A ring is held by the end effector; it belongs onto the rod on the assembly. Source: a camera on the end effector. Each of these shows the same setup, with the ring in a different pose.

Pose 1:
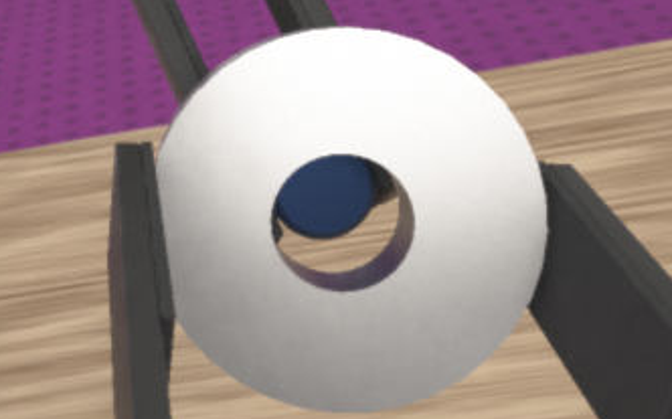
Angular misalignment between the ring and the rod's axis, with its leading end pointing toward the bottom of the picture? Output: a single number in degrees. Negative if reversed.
2
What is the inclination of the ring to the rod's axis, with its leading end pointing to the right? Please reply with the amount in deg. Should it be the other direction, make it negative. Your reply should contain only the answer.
6
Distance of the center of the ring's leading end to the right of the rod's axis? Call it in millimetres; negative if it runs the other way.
0
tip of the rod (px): (324, 188)

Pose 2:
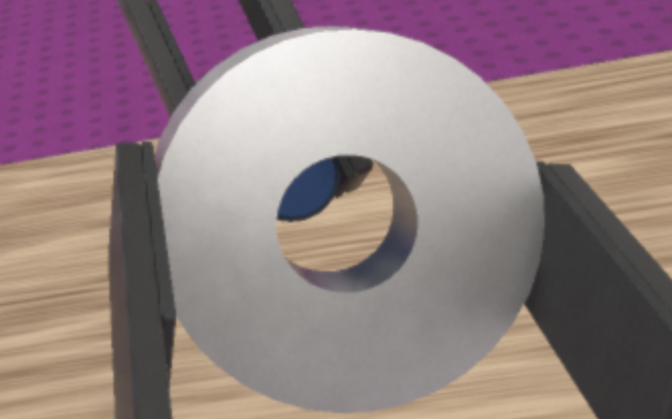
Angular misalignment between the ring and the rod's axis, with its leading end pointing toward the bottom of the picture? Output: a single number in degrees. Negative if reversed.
0
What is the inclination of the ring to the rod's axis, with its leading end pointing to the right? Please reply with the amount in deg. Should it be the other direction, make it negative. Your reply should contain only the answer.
0
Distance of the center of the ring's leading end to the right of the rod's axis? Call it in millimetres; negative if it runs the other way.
0
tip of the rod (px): (293, 175)

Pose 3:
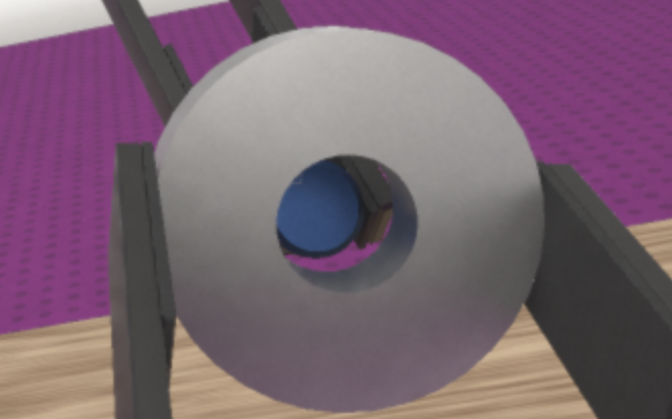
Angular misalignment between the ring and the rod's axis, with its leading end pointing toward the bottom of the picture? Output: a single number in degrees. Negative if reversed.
-11
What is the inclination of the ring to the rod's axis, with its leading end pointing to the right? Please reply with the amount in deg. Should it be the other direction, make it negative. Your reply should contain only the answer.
0
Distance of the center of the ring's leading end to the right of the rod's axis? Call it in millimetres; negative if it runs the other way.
-2
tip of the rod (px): (315, 208)

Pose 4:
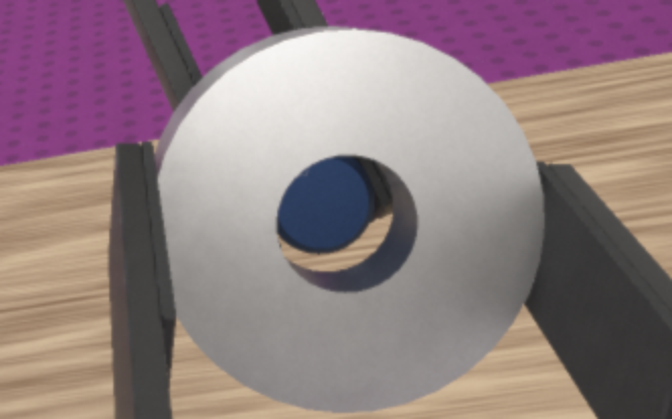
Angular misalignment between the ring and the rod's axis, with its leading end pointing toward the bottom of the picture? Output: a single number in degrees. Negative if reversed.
0
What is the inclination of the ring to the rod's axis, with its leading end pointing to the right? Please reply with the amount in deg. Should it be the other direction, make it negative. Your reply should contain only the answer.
0
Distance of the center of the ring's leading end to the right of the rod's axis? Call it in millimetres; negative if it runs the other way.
0
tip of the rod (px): (322, 202)

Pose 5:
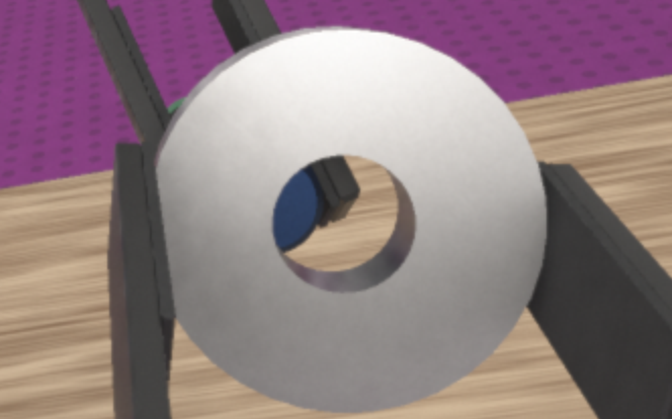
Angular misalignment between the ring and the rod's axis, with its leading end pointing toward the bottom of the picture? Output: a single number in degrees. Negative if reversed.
-2
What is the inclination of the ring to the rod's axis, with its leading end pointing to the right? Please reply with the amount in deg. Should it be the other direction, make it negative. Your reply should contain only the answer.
5
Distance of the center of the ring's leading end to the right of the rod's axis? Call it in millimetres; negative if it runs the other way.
8
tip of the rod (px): (270, 203)

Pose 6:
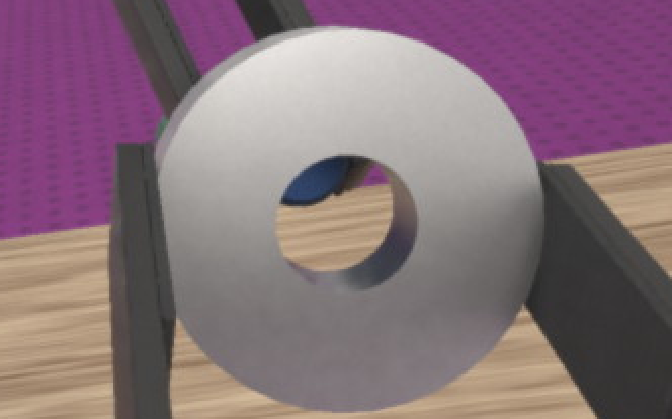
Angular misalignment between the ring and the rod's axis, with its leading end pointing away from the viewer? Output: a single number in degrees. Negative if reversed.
2
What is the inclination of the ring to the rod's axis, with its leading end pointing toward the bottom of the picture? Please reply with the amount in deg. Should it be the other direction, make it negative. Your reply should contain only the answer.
-7
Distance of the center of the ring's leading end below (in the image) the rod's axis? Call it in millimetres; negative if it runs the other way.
6
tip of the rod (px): (300, 157)

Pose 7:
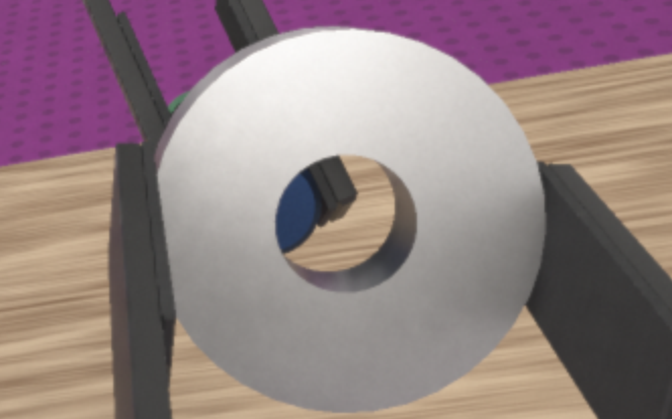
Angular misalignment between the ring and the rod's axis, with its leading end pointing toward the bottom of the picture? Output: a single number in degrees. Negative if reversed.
0
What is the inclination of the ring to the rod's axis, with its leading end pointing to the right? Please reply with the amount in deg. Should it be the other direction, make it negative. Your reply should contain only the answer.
1
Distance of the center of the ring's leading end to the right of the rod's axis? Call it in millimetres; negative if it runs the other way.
7
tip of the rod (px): (269, 206)

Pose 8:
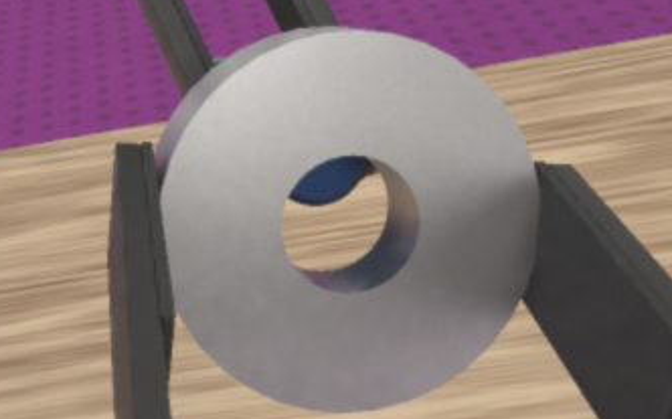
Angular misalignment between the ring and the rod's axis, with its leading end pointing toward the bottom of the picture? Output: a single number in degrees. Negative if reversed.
0
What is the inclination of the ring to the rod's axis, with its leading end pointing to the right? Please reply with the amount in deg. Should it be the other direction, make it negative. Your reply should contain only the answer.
-4
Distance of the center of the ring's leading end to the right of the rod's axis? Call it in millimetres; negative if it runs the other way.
-2
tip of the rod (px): (317, 157)
